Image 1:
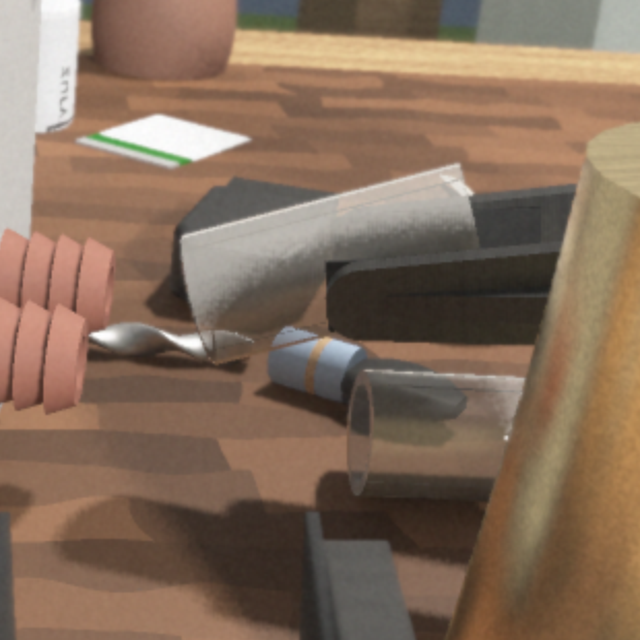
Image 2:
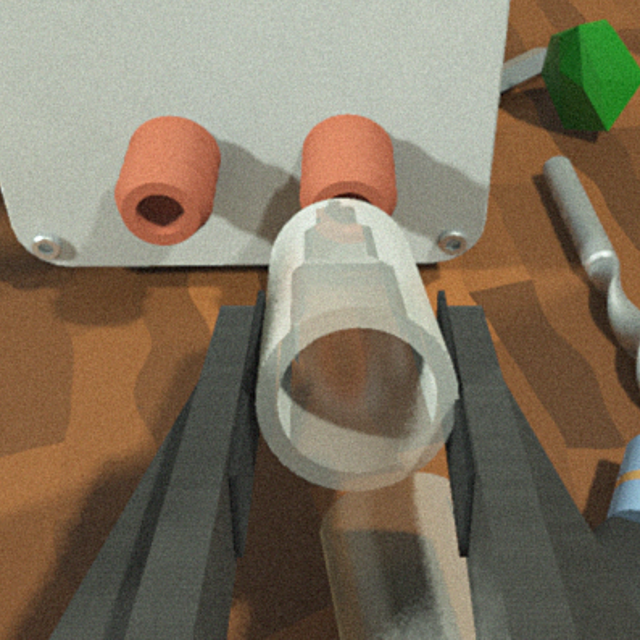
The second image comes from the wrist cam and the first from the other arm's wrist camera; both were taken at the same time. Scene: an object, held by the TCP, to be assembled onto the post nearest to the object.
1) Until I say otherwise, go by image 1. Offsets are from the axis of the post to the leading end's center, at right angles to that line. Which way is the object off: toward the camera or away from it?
Toward the camera, 1.4 mm.

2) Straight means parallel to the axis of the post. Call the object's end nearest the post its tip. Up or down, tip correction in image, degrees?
Up 21°

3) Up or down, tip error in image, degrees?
Down 21°

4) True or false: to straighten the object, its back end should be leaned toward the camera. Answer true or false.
false

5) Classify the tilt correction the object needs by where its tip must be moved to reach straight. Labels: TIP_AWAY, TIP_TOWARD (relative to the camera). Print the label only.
TIP_TOWARD
